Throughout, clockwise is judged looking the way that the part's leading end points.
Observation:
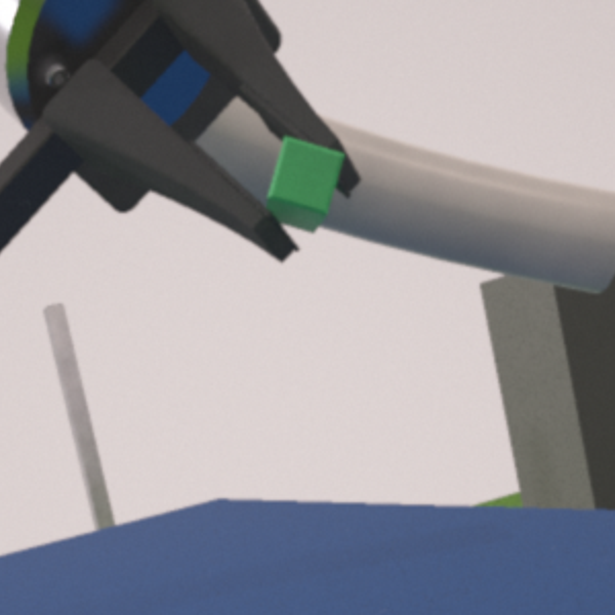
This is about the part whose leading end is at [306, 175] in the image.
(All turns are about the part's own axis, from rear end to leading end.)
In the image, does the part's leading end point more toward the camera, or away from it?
toward

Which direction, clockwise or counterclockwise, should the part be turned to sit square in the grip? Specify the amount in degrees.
counterclockwise, 28°
